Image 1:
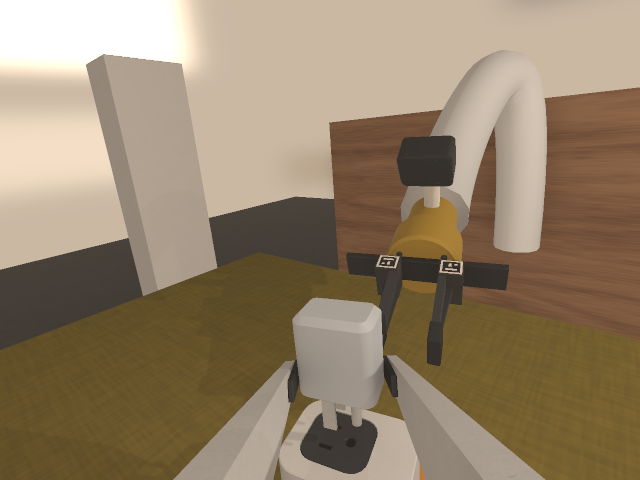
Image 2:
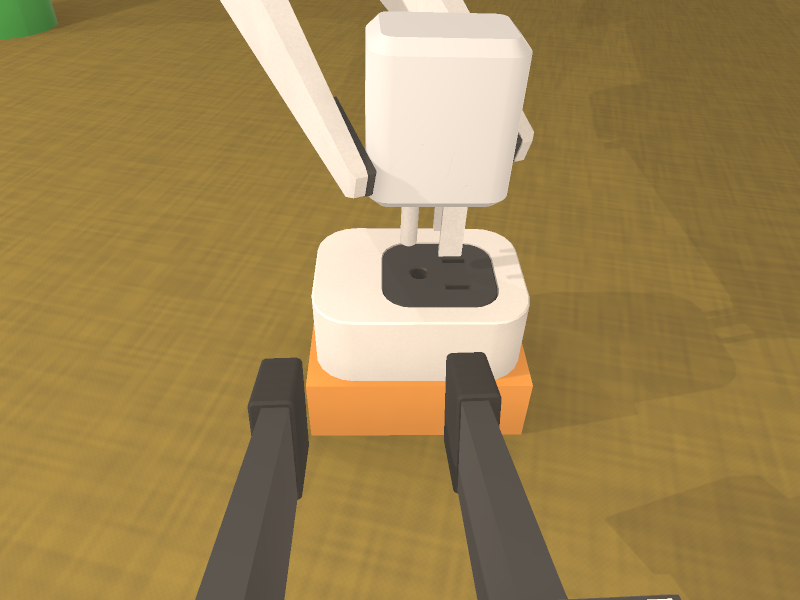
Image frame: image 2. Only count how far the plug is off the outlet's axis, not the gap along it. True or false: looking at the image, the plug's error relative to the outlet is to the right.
False

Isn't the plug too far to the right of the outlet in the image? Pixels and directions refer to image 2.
No

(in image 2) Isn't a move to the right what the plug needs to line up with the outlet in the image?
Yes

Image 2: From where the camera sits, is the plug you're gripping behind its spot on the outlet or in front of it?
In front

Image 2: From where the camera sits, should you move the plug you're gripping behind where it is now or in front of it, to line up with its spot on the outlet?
Behind

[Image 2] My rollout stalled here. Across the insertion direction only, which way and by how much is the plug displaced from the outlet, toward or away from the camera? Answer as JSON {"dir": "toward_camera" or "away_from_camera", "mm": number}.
{"dir": "toward_camera", "mm": 1}
